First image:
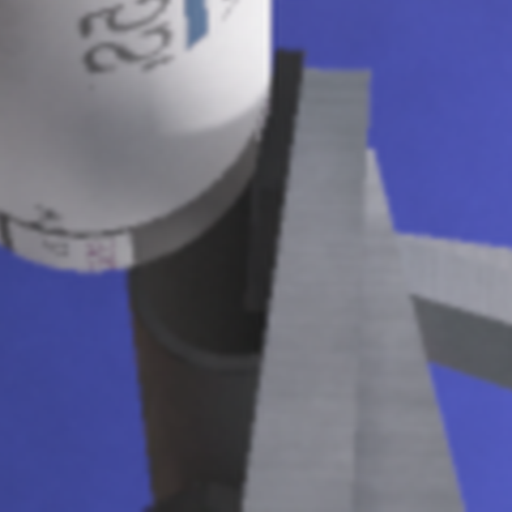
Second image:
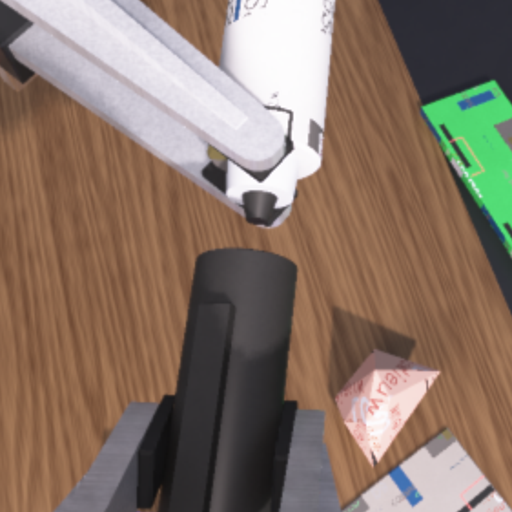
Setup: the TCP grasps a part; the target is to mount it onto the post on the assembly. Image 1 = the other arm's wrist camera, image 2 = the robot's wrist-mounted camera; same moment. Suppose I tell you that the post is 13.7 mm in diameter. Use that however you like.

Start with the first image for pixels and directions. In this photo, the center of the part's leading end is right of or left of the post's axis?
right

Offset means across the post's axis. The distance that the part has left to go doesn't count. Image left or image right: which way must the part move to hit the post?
Image left
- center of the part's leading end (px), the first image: (242, 257)
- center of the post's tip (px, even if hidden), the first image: (118, 193)
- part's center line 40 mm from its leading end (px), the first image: (246, 444)
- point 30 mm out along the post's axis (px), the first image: (136, 350)
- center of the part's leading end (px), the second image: (247, 263)
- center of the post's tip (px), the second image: (257, 221)
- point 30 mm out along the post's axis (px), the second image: (238, 386)
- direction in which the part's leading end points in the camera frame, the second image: [0.04, -0.90, 0.43]
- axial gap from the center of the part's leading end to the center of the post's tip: 11 mm
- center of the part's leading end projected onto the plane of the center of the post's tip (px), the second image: (254, 204)
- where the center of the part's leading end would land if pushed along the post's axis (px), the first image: (240, 196)

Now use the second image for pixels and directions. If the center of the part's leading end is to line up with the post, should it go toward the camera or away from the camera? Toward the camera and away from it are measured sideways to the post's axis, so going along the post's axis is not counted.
away

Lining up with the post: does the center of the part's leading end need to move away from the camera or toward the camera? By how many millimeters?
away, 9 mm

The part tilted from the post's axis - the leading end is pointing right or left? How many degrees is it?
right, 1°
